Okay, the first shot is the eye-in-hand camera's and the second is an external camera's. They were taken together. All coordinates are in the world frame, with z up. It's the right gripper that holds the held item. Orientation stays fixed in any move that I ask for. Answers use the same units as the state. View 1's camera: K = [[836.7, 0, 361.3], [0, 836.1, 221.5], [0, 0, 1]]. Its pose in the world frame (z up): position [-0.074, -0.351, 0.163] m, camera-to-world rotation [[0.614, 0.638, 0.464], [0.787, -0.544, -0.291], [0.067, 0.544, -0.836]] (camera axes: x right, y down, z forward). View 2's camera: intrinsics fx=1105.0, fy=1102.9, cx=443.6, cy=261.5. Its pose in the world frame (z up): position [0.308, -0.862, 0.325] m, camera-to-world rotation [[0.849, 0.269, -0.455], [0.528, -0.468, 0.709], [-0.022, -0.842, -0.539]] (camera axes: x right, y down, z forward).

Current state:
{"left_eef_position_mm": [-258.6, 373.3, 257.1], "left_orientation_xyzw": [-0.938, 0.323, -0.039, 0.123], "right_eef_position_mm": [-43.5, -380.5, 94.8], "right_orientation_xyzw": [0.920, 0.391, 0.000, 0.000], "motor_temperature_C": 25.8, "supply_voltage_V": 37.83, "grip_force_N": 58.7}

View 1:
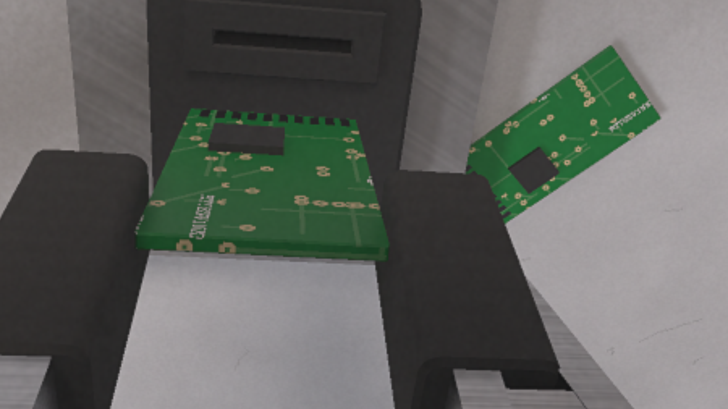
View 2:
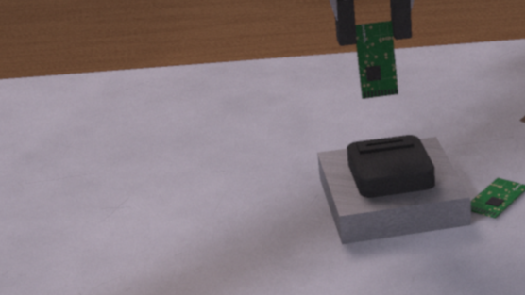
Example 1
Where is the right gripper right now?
[-43.5, -380.5, 94.8]
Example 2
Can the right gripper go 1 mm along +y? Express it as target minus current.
[0.0, 1.0, 0.0]
